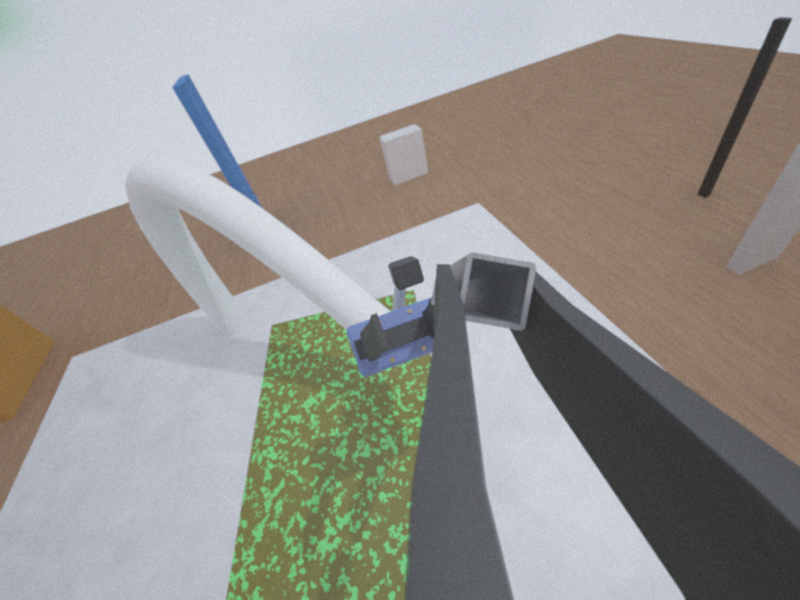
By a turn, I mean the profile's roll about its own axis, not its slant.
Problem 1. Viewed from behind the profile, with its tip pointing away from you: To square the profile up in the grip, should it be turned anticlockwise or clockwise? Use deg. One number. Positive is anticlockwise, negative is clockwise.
10

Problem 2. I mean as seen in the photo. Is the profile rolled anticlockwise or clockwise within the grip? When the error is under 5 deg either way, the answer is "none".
Clockwise

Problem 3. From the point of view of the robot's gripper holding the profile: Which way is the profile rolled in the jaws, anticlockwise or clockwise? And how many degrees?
Clockwise, 10 deg

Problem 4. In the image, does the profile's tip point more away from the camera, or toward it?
Away

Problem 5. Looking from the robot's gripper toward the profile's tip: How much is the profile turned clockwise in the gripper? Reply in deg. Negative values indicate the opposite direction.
10
